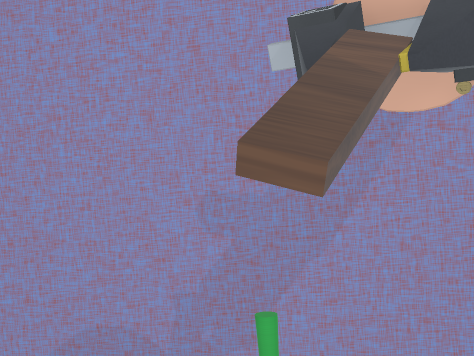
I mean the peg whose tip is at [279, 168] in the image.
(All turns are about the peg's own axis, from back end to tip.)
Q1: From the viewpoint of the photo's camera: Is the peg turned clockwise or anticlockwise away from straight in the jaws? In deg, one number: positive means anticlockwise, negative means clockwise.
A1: -19
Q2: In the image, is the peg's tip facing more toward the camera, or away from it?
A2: Toward
